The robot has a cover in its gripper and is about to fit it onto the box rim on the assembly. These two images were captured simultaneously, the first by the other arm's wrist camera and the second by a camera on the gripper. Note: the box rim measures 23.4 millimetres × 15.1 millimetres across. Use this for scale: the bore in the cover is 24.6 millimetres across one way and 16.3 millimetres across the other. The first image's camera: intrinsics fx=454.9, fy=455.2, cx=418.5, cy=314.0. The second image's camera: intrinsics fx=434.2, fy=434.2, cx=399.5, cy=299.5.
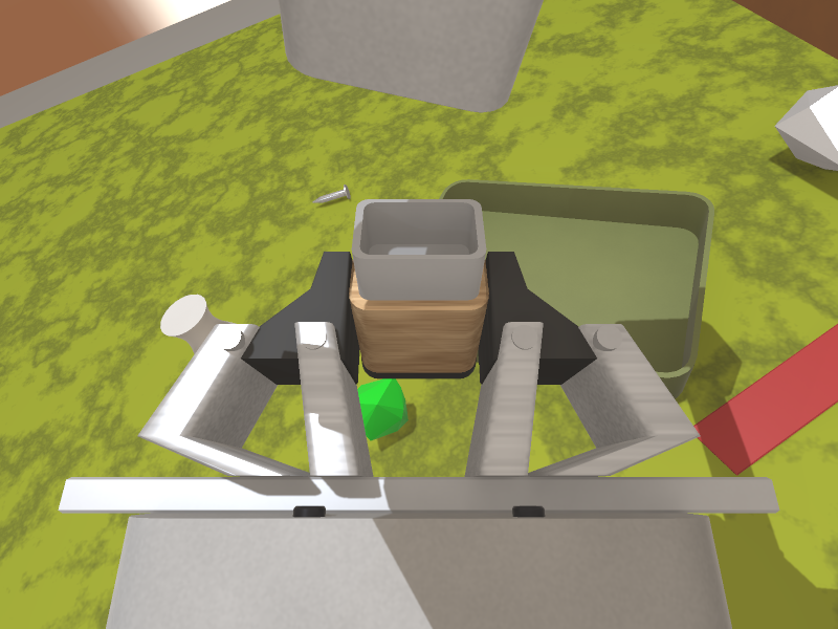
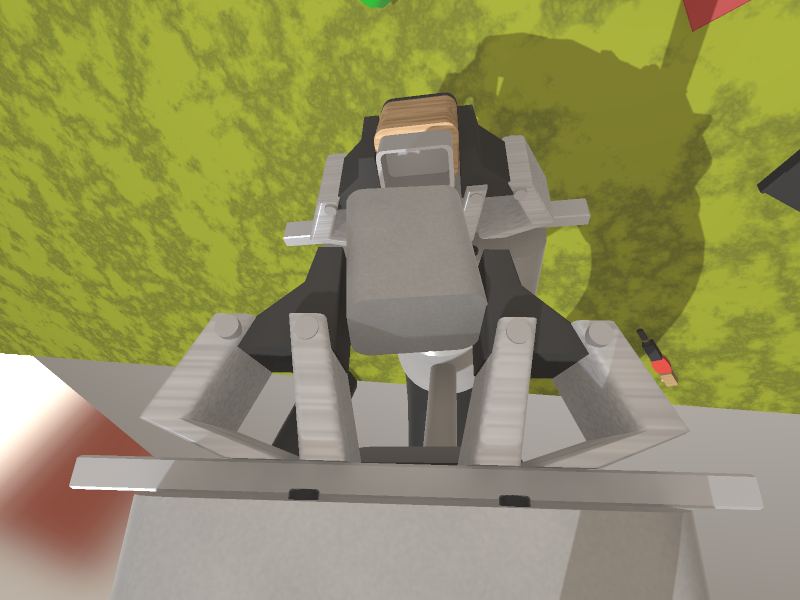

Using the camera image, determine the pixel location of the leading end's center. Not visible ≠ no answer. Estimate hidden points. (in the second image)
[403, 218]
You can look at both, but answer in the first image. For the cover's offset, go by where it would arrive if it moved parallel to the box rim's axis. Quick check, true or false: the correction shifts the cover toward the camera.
True
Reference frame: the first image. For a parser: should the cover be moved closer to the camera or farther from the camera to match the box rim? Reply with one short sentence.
It should be moved closer to the camera.
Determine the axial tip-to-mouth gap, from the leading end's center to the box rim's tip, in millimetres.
30.0
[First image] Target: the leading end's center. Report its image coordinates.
[406, 46]
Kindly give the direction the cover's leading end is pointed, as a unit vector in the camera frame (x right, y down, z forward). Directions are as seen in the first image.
[-0.13, 0.44, 0.89]
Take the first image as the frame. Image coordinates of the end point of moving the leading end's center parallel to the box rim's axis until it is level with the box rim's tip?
[410, 219]
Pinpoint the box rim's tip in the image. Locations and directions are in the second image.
[415, 171]
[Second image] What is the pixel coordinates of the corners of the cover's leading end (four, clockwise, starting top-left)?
[344, 189], [461, 183], [453, 243], [351, 248]
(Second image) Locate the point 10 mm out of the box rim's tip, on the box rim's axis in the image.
[414, 187]
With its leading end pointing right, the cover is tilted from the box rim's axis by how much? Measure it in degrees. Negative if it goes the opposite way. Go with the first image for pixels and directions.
-7
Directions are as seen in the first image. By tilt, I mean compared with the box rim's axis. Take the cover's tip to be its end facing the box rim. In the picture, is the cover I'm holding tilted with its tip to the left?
Yes
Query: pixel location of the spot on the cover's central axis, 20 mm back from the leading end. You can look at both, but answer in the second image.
[410, 275]
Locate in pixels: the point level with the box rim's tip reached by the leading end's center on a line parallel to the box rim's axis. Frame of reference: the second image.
[409, 165]
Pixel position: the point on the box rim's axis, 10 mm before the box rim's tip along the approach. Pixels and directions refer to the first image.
[419, 182]
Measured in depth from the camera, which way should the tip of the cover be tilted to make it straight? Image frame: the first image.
Toward the camera
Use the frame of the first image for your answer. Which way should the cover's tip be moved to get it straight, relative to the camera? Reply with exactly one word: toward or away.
toward
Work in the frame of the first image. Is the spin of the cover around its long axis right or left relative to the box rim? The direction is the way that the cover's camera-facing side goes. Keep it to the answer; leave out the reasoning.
left
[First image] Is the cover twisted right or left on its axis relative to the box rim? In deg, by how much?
8° left
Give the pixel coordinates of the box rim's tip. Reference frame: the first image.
[419, 227]
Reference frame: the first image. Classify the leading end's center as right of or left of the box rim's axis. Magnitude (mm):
1.6 mm left
